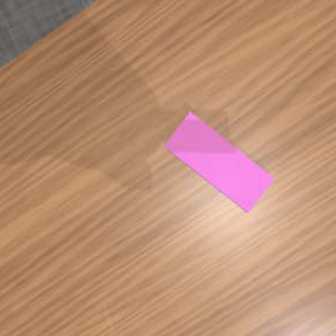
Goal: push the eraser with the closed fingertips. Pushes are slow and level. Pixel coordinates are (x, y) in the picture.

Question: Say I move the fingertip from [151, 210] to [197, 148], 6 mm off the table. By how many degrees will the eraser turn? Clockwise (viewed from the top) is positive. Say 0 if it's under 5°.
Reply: 28
